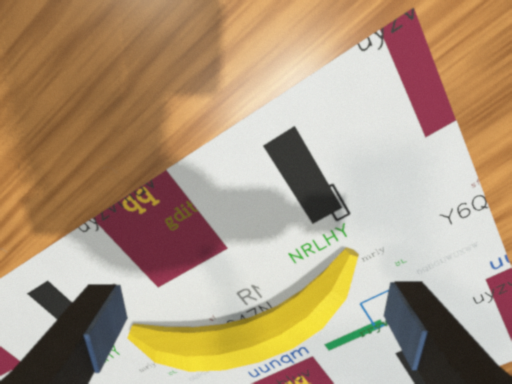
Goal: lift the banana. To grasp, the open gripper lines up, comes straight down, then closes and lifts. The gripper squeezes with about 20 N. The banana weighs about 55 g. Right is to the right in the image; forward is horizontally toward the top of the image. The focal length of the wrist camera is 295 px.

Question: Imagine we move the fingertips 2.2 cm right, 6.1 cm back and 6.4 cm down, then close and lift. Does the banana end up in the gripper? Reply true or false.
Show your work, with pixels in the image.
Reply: Open fingertips: (220, 305) and (363, 303)
Their height above the table: 0.8 cm
Way in: clear.
The fingers overlap it by 1.5 cm from their tips.
Width at the pads: 4.9 cm
Once gripped, the pads press on it about 5° from head-on.
Weight: about 55 g
Center of mass: (250, 329), 3.7 cm horizontally from the middle of where it's gripped
The pads can hold that.
Answer: true

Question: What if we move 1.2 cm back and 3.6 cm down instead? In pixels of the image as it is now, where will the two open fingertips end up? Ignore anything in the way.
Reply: (160, 265) and (349, 263)

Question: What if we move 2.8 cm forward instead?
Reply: (109, 226) and (401, 224)

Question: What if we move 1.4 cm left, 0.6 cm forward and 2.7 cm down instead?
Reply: (115, 243) and (328, 241)

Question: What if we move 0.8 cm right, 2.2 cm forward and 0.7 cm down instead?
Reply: (148, 233) and (413, 231)

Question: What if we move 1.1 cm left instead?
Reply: (92, 301) and (354, 299)

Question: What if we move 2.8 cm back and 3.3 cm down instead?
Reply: (162, 298) and (347, 296)
